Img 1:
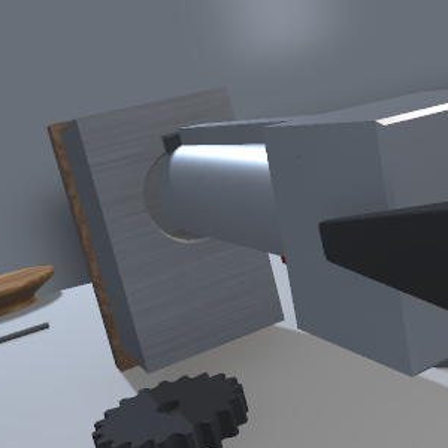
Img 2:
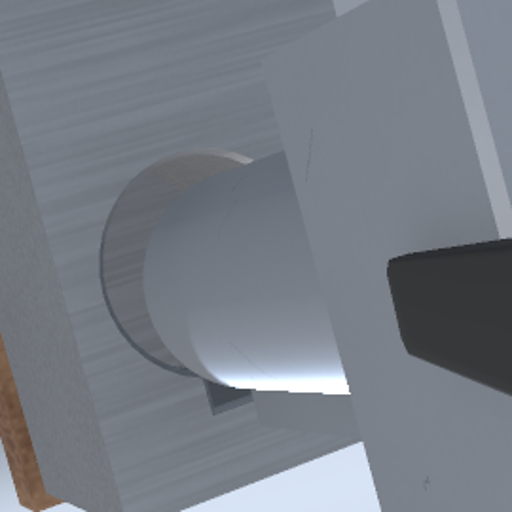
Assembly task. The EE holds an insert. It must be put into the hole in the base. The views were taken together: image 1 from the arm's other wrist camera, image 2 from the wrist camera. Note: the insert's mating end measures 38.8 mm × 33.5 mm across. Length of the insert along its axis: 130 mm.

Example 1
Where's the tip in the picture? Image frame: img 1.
x=200, y=186

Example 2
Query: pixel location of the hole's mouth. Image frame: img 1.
x=191, y=194

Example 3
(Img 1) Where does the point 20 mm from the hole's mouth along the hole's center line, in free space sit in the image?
x=209, y=193

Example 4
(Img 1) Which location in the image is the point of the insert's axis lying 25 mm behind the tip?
x=232, y=190

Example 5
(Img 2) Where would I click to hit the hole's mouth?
x=208, y=262

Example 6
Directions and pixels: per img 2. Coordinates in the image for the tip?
x=246, y=279

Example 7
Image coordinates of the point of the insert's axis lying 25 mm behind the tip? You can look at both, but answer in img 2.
x=303, y=270

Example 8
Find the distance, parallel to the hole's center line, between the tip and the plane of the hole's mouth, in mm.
12.9 mm

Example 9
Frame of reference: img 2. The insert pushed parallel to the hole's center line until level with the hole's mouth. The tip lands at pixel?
x=214, y=278

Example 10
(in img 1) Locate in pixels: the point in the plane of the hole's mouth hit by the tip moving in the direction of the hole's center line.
x=189, y=187

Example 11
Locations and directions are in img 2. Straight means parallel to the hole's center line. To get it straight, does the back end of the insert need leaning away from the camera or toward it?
Away from the camera

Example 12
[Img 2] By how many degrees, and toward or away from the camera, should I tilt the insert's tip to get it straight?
6 degrees, toward the camera.

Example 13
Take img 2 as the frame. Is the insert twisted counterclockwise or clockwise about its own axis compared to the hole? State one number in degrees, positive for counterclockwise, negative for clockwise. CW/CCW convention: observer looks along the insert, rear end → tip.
-2

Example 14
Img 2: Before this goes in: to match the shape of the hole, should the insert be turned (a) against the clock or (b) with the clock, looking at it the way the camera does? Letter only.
a

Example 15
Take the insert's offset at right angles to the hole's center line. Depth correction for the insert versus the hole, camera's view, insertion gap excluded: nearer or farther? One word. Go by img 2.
nearer

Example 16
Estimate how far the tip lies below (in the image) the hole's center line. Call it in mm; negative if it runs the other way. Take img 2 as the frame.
2.5

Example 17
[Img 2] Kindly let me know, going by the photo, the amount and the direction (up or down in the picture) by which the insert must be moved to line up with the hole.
Up, 2.5 mm

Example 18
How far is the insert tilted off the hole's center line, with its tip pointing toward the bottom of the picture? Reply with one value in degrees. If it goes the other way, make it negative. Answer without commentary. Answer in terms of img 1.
-4

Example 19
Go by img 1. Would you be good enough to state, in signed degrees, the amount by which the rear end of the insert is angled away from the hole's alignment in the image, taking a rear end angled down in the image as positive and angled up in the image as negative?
+4°
